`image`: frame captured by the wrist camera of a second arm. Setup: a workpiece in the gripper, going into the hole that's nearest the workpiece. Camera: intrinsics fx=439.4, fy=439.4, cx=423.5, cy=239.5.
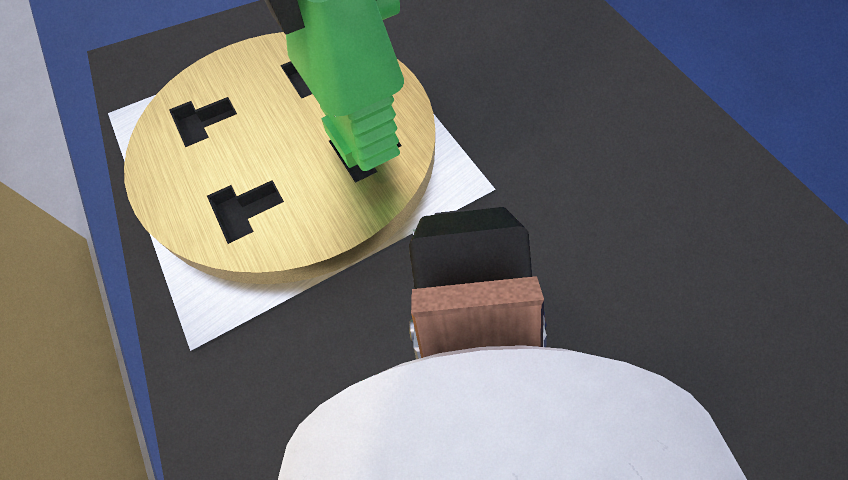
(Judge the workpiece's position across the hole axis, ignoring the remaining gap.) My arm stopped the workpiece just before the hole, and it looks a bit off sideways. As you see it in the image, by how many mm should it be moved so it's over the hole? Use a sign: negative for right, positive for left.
-3.3 mm
